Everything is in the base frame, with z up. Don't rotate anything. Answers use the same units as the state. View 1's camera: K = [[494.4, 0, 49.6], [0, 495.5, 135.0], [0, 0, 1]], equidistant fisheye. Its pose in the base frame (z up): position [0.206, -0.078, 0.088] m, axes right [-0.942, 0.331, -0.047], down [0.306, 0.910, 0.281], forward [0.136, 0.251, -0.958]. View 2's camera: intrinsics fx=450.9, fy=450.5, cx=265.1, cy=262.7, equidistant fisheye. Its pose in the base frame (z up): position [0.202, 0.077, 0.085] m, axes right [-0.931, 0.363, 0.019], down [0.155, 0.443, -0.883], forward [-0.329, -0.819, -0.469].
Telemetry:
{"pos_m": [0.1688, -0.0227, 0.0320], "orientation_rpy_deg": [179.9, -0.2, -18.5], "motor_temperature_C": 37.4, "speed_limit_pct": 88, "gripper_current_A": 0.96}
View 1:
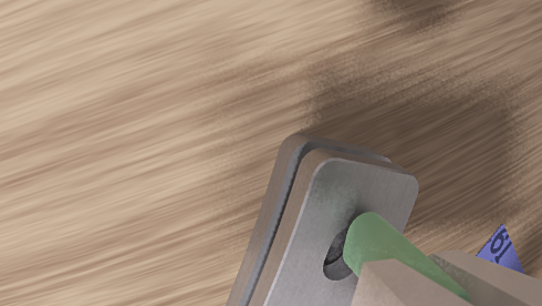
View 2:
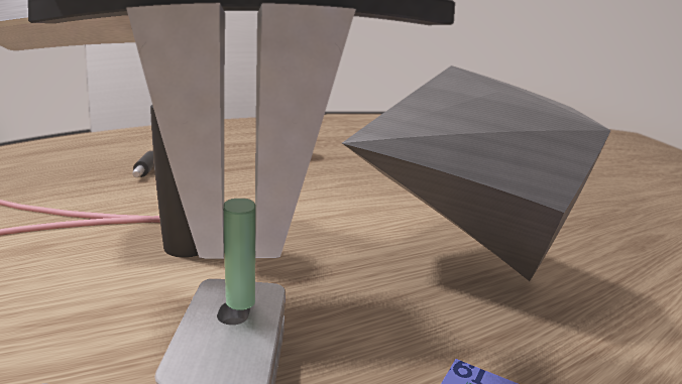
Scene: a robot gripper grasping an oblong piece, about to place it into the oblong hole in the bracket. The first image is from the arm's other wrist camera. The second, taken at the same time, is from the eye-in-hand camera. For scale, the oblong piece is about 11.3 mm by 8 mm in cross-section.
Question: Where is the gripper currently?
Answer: [0.1688, -0.0227, 0.0320]
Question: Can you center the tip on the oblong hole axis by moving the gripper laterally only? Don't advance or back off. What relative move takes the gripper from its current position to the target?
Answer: [0.0030, 0.0031, 0.0000]
